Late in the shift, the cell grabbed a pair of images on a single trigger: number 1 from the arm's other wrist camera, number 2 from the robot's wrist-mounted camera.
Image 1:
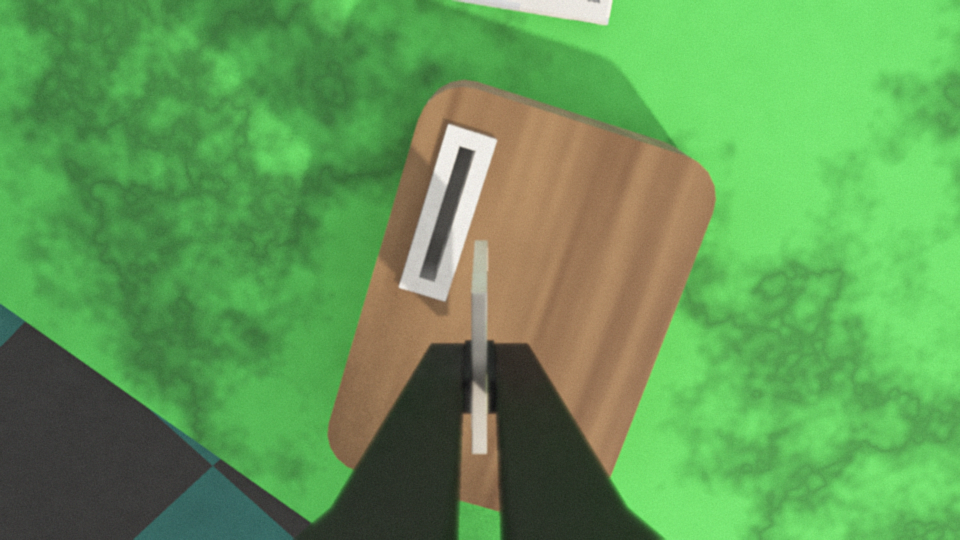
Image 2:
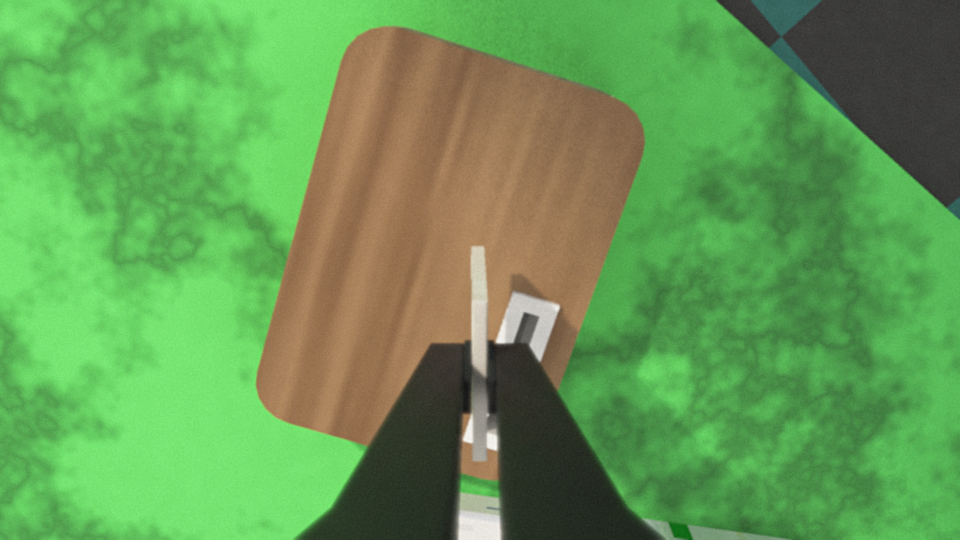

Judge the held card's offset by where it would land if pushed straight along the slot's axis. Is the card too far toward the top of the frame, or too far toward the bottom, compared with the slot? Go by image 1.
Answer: Too far toward the bottom
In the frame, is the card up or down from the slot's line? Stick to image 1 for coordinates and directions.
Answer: It's down from the line in the frame.
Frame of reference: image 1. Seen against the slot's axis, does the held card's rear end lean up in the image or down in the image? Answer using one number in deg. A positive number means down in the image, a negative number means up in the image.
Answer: 0
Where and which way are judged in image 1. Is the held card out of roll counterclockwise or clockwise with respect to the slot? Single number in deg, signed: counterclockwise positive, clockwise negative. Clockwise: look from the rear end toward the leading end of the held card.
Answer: 18
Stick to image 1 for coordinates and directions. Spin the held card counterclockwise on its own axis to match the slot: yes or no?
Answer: No
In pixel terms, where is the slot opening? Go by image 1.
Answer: (446,215)
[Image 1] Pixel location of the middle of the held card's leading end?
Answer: (481,307)
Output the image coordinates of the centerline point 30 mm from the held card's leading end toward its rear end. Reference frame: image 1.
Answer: (479,370)
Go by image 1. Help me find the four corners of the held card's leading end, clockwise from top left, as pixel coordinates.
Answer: (474,240), (487,240), (487,373), (475,373)
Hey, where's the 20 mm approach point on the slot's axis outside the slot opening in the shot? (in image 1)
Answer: (442,240)
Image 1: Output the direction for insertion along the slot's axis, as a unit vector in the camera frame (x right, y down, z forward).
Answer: [0.00, -0.26, 0.97]
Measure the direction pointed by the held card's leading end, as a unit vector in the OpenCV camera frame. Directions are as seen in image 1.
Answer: [0.01, -0.26, 0.97]
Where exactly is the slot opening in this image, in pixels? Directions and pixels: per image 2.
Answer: (510,375)
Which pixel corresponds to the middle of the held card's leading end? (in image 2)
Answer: (477,313)
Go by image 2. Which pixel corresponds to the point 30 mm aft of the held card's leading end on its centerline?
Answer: (479,378)
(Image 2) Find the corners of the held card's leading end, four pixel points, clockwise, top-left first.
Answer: (471,246), (484,246), (483,378), (471,378)
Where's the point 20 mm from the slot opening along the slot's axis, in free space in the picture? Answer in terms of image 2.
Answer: (514,419)
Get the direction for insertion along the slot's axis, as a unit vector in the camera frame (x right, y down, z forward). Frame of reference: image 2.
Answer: [0.00, -0.26, 0.97]
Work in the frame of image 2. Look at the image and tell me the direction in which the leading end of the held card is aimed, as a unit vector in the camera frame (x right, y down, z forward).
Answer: [-0.01, -0.26, 0.96]
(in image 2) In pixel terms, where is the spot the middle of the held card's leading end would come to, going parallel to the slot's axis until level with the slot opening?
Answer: (477,299)
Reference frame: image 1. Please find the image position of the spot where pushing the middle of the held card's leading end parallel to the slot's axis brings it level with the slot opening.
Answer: (481,294)
